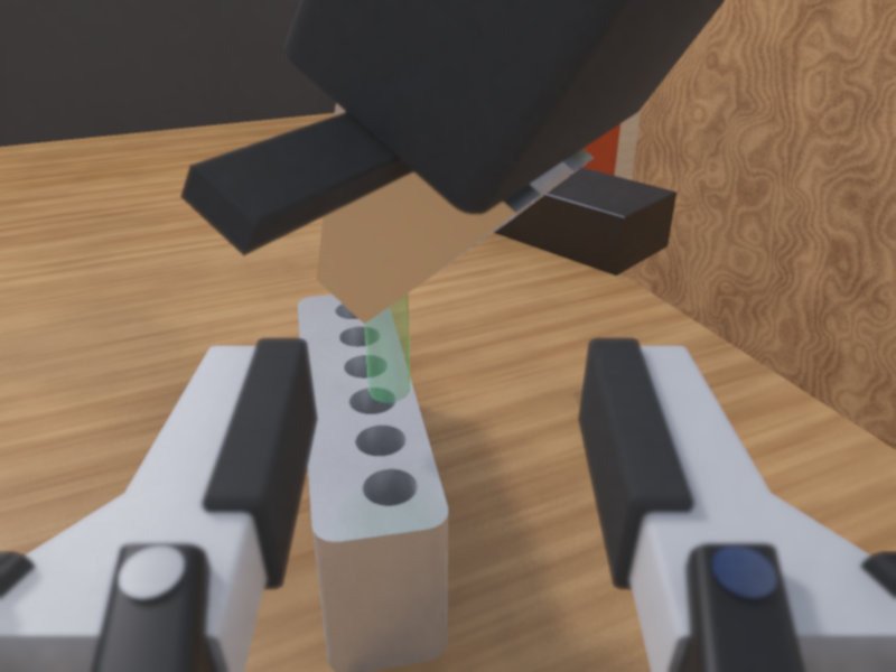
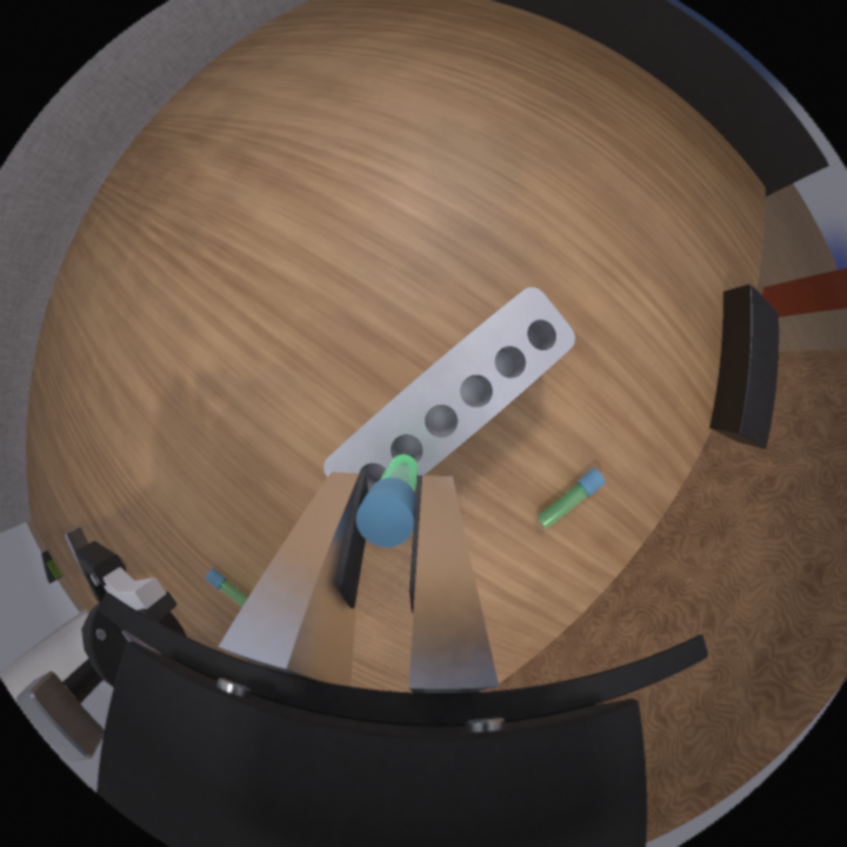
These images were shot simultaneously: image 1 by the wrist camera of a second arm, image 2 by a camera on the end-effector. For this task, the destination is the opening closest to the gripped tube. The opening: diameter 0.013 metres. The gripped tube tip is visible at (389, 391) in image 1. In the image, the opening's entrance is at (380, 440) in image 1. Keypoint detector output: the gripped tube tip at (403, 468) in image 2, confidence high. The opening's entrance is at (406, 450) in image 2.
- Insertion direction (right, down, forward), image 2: [0.03, -0.11, 0.99]
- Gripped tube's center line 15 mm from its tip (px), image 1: (387, 338)

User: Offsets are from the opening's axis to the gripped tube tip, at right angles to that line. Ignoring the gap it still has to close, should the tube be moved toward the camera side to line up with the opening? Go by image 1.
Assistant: No

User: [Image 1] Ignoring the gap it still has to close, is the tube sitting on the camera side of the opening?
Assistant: Yes
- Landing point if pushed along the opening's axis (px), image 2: (407, 458)
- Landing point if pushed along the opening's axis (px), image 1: (391, 443)
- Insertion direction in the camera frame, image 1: [-0.01, 0.86, 0.50]
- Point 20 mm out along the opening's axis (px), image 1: (377, 374)
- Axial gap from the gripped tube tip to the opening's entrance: 15.9 mm
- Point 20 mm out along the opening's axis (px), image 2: (401, 462)
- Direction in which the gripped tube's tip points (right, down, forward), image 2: [0.03, -0.11, 0.99]

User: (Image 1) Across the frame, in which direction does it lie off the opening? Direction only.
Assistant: right

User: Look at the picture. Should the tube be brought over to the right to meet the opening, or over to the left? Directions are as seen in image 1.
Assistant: left
